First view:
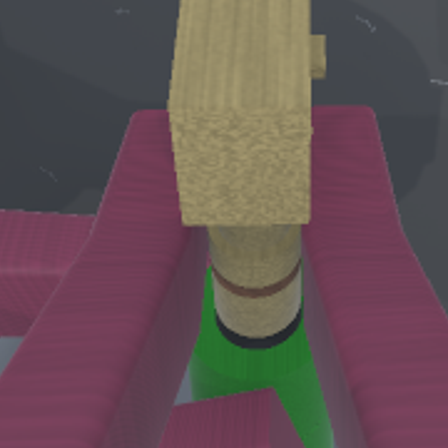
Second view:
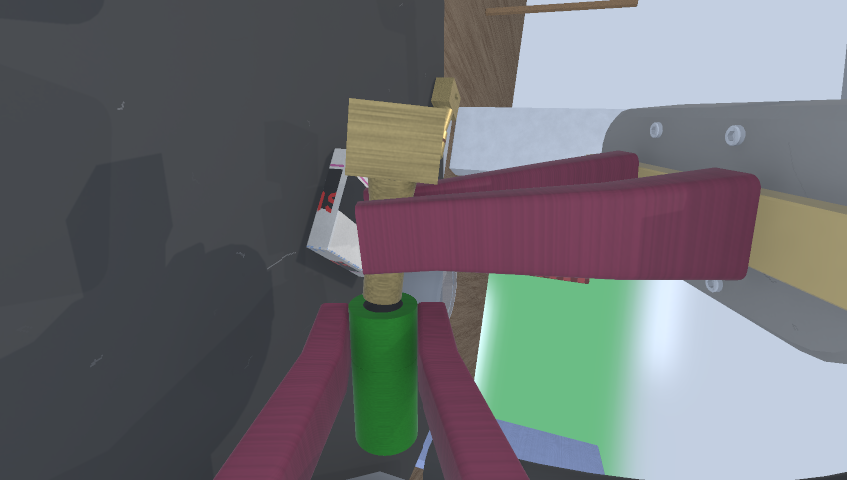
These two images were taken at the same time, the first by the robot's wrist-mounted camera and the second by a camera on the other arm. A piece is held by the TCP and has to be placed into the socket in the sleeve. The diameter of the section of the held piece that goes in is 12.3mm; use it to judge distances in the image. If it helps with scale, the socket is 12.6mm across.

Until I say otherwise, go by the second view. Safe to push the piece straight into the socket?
Not yet. Swing the piece's back end 6° to the left, pivoting on its tip. Then push it straight in.
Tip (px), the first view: (258, 298)
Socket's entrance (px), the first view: (258, 310)
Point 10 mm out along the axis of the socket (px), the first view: (256, 265)
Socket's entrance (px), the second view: (382, 303)
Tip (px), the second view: (381, 297)
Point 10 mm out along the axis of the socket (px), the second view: (381, 274)
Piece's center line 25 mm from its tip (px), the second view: (388, 219)
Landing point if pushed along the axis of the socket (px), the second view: (381, 303)
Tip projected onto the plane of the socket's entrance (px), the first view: (258, 308)
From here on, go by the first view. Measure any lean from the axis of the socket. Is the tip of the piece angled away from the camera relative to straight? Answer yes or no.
yes
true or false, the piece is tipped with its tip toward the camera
false
